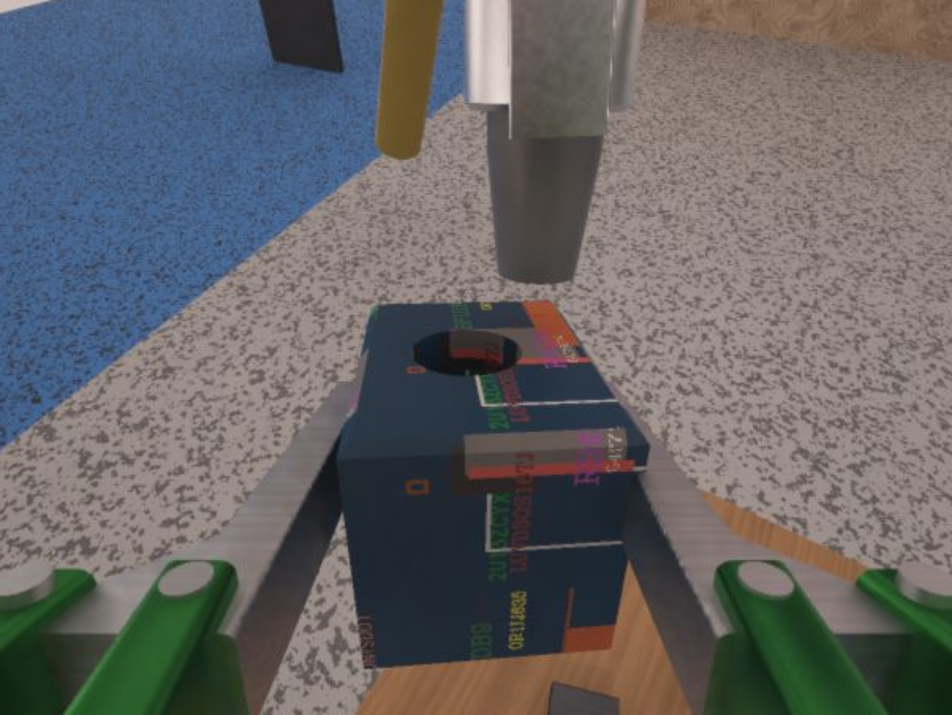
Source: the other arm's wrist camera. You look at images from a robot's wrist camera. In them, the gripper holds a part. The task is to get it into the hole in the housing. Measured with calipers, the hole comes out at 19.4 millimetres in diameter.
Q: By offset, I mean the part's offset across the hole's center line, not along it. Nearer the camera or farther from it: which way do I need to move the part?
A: Nearer the camera.
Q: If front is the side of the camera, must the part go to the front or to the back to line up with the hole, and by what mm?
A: To the front, 12 mm.
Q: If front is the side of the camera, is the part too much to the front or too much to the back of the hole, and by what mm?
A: Too much to the back, 12 mm.
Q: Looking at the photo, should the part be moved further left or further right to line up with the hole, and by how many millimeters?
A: Further left, 12 mm
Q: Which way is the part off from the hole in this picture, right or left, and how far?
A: Right, 12 mm
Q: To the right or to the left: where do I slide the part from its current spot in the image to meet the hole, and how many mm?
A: To the left, 12 mm
